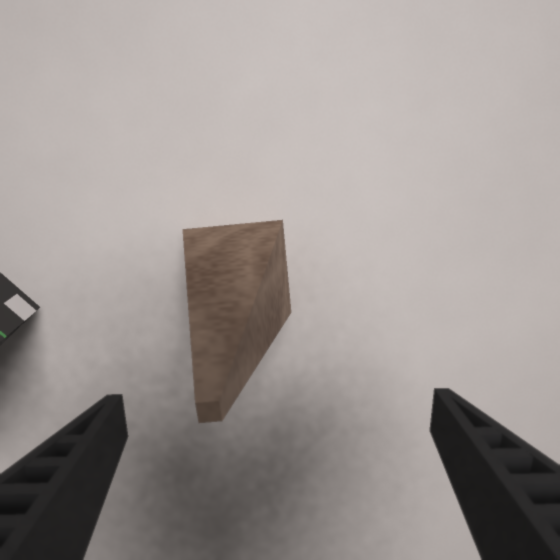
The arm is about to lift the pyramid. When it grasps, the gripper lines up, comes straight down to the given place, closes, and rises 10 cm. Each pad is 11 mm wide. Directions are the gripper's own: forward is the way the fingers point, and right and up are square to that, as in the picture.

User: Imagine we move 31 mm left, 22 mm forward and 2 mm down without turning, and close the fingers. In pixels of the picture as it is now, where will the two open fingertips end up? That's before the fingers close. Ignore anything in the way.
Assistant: [34, 372] and [290, 367]

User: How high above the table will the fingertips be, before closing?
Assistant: 72 mm

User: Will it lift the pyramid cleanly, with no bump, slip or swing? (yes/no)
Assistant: yes
